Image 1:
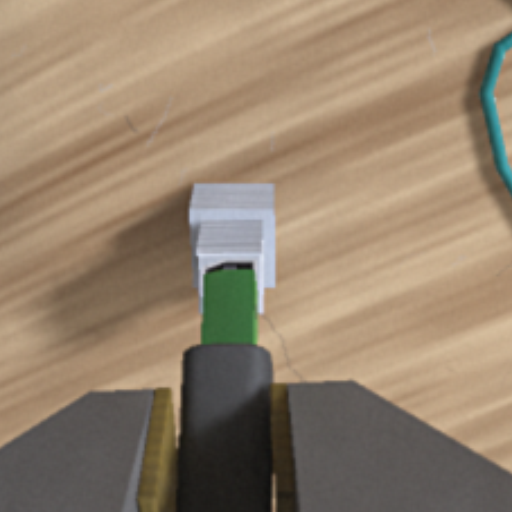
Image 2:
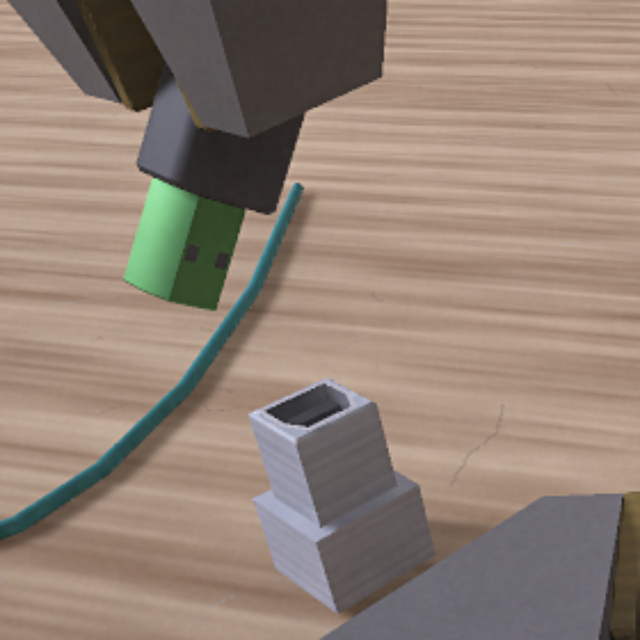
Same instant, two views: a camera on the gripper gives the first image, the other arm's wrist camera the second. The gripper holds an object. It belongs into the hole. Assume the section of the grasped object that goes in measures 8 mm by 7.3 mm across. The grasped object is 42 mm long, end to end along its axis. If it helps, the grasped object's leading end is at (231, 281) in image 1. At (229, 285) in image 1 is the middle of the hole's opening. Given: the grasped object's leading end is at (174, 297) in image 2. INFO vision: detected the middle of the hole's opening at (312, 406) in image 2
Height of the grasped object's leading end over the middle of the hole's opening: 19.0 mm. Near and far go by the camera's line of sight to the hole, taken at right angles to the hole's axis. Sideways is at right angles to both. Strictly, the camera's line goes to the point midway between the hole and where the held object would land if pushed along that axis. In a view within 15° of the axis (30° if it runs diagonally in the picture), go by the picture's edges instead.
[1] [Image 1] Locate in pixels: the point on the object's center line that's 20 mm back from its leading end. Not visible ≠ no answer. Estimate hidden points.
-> (227, 415)
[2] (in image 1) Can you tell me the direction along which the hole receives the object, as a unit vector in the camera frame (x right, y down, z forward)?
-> [0.00, -0.55, 0.83]
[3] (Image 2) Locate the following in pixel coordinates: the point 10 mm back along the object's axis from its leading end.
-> (200, 210)
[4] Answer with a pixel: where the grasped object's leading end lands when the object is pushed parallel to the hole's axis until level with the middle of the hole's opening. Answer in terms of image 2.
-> (224, 442)
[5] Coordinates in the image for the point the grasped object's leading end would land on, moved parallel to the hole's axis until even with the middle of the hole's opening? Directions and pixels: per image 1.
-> (235, 223)
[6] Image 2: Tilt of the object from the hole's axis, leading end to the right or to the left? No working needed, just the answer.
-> left
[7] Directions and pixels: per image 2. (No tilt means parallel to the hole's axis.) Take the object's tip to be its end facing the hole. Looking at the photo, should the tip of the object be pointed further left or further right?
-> It should be pointed further right.
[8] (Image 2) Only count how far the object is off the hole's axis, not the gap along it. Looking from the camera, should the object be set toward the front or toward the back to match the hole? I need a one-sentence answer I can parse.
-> It should be set toward the back.
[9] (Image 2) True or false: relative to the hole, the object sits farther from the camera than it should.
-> False
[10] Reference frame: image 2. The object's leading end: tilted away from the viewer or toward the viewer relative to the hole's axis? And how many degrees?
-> 14 deg toward
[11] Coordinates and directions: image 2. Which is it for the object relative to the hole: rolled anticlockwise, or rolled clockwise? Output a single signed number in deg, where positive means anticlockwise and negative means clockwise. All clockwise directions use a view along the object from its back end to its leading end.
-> 2
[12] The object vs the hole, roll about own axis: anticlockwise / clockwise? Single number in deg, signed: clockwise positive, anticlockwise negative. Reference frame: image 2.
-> -2
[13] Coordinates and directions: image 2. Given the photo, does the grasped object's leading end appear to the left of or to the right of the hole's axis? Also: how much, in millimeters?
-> 10.8 mm left
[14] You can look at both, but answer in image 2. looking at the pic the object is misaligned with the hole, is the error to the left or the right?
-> to the left
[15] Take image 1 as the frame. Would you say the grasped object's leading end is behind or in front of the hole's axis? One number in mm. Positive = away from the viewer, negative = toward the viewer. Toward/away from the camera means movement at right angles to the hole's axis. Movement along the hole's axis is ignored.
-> -11.3
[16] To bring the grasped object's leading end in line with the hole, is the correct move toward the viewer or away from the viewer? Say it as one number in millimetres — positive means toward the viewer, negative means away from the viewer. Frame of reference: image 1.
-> -11.3
